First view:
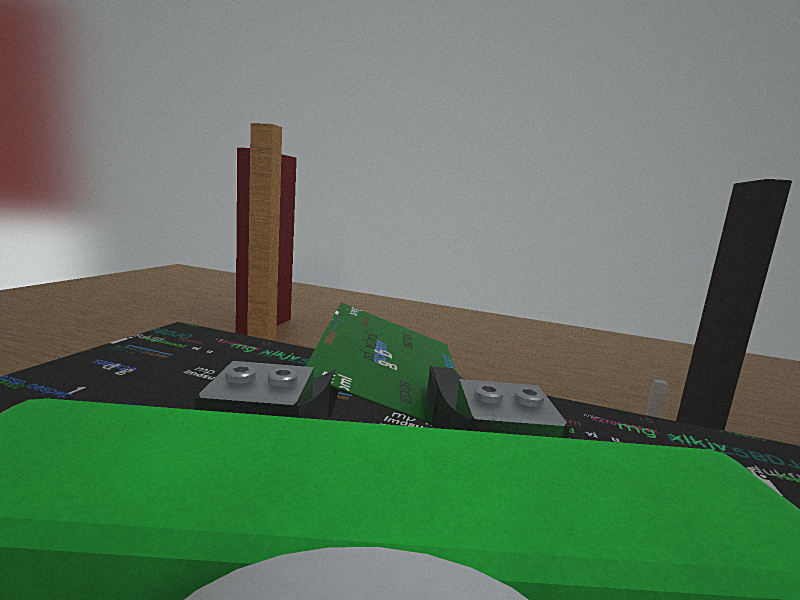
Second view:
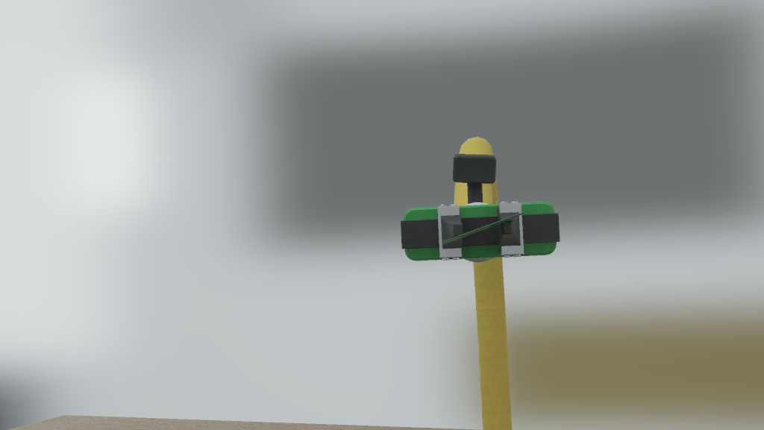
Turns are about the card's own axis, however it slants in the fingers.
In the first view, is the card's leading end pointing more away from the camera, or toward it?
Away

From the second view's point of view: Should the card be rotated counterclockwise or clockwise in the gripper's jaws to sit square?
Clockwise
